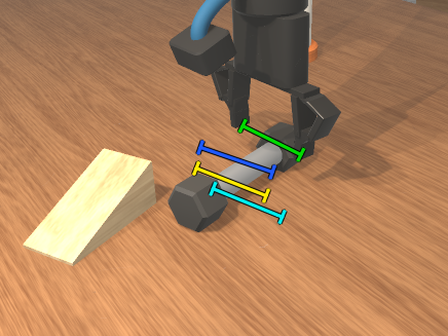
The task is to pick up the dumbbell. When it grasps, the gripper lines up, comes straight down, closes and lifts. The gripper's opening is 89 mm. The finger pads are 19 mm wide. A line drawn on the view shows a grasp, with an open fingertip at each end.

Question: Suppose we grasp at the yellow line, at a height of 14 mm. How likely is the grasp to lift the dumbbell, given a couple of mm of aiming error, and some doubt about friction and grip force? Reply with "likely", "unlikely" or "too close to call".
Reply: likely
